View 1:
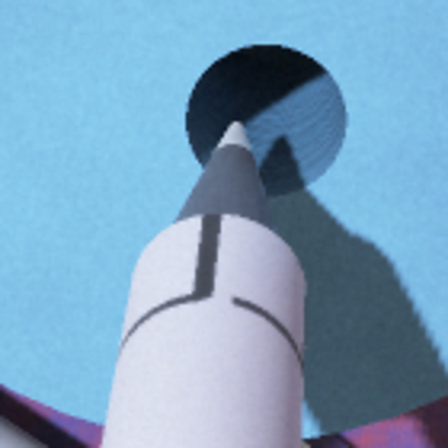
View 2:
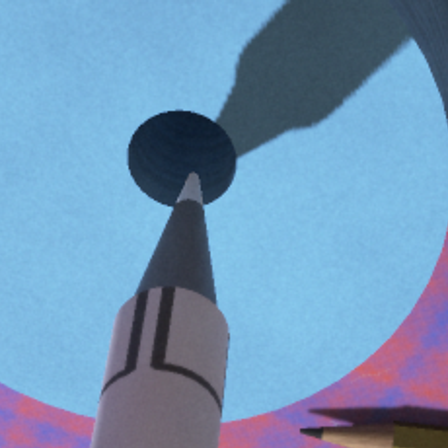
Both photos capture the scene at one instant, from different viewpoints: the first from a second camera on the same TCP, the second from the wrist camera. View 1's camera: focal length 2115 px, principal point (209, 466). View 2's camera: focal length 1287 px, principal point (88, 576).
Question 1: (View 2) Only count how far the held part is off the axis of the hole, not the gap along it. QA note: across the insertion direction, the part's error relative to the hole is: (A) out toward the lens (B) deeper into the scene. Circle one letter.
B
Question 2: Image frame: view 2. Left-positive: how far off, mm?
-2.1 mm
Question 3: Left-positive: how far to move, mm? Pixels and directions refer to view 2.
2.1 mm
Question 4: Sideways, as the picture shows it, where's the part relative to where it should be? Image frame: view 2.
Too far right
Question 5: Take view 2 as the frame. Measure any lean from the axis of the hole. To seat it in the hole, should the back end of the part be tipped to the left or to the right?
left
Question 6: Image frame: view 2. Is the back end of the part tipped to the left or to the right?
right
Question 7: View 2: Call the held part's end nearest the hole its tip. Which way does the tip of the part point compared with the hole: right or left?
Left
